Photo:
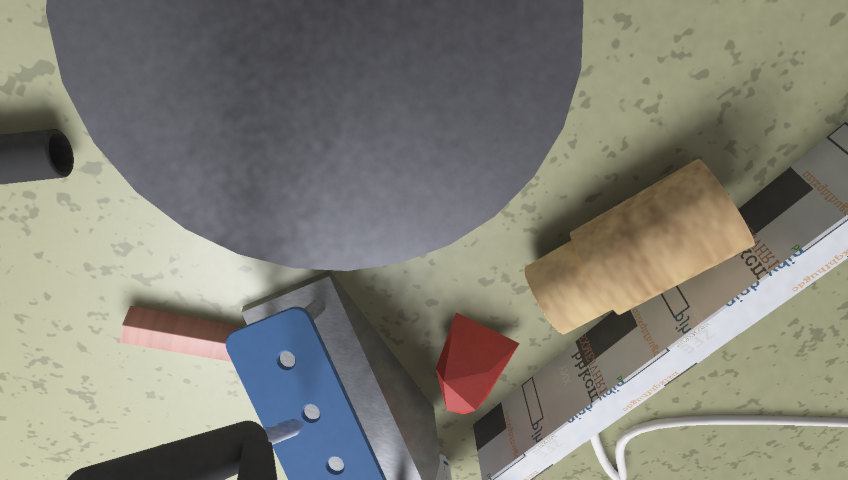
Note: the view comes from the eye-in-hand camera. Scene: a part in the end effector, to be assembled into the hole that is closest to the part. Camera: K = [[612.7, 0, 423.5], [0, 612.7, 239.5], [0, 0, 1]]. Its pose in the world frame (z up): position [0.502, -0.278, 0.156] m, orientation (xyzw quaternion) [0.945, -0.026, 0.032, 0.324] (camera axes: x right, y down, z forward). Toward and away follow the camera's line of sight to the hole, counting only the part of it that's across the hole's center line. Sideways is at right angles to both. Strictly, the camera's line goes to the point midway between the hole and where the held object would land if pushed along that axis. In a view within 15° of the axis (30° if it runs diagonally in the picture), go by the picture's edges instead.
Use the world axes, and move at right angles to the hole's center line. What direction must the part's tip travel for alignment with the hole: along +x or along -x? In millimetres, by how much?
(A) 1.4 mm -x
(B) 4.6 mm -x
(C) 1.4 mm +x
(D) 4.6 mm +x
C
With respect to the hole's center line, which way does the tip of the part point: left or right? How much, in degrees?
14° right
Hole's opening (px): (310,413)
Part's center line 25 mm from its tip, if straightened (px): (270,467)
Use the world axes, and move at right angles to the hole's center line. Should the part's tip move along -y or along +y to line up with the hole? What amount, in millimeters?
1.6 mm +y
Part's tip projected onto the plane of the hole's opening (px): (306,418)
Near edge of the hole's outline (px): (315,407)
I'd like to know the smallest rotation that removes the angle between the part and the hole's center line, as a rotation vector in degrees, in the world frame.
[17, 5, 2]
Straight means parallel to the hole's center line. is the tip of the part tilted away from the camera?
yes
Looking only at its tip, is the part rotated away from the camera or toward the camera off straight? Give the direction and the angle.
Away from the camera, 11°
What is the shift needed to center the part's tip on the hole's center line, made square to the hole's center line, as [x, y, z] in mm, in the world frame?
[1.4, 1.6, -0.6]
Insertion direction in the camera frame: [0.15, -0.16, 0.98]
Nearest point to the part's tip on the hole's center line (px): (307,418)
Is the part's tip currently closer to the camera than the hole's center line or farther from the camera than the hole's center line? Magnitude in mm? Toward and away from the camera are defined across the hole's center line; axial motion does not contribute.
2.2 mm farther
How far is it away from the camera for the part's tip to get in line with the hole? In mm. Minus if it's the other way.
-2.2
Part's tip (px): (303,423)
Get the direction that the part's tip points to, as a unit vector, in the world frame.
[0.25, -0.71, -0.66]
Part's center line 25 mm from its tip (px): (263,438)
